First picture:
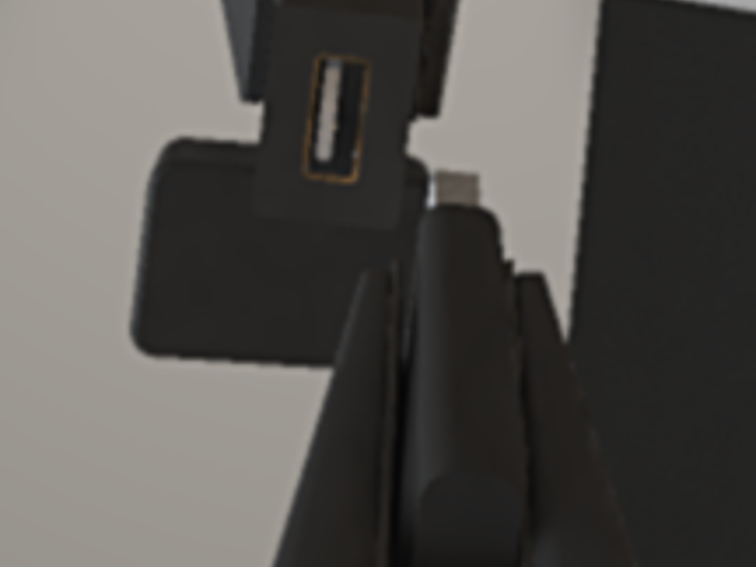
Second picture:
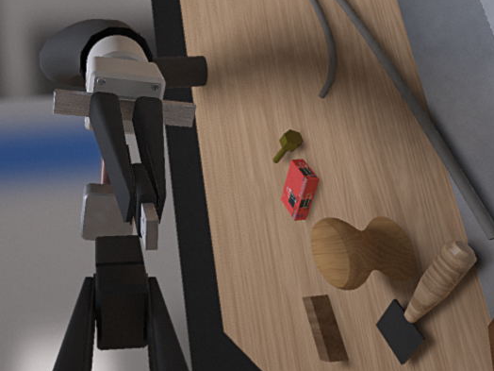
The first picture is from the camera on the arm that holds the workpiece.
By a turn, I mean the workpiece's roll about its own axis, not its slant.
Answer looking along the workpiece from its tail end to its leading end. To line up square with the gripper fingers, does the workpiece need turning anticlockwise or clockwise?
anticlockwise
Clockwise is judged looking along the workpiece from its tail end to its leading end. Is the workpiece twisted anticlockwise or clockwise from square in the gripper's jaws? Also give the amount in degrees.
clockwise, 6.9°
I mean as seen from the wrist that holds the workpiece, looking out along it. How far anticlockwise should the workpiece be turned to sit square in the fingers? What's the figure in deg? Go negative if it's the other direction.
6.9
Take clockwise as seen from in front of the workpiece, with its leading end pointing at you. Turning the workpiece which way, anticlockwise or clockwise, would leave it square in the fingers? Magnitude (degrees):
clockwise, 6.9°
